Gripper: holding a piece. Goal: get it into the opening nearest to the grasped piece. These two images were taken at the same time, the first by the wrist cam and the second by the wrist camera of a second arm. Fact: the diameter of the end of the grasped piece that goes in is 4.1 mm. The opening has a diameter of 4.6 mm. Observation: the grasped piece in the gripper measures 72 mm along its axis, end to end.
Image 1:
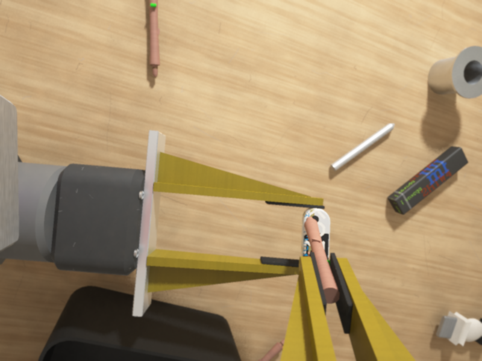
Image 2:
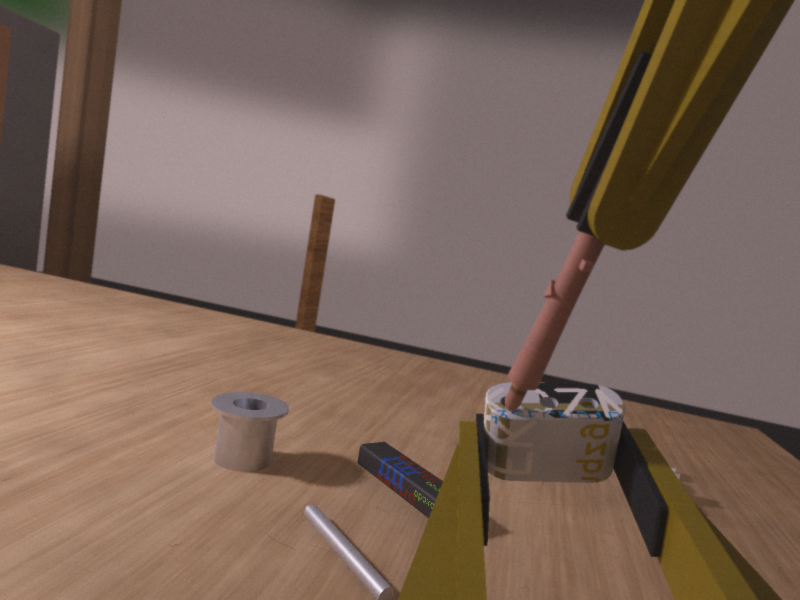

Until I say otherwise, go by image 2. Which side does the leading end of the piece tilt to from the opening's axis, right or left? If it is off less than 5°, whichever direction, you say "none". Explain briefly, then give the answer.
Leading end at [509, 408]
30 mm back along its center line: [559, 305]
If it were straight, that would be at [518, 302]
The difference has a component of 41.4 px right
At about 4.51 px/mm, that's 41.4 / 4.51 = 9.2 mm
Its tail end leans asin(9.2 / 30) = 18° that way, so its leading end points left
Final answer: Left
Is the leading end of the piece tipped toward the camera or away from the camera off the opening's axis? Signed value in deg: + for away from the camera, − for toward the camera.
-7
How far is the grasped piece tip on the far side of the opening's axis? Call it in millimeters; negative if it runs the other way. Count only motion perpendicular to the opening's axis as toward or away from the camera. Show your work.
Leading end at [509, 408], opening at [509, 401]
Gap along the axis ≈ 0.5 mm
Pushed straight in, it lands at [509, 410]
Its miss has a component of 8.4 px toward the camera
Scale that way ≈ 2.43 px/mm
Offset = 8.4 / 2.43 = 3.5 mm
Final answer: -3.5
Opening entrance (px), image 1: [315, 219]
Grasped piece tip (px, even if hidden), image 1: [309, 218]
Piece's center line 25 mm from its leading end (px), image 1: [314, 238]
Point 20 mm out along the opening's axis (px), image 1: [318, 223]
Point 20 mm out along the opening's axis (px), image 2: [515, 334]
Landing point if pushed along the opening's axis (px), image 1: [309, 218]
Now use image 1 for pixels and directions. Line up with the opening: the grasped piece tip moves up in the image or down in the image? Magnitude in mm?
Down, 0.6 mm
